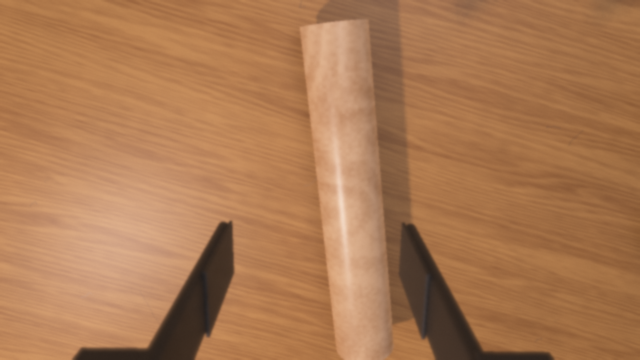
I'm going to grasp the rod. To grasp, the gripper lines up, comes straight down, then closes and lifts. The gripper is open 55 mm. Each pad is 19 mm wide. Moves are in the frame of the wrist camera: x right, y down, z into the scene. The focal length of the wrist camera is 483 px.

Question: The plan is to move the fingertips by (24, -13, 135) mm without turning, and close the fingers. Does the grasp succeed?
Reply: Yes.
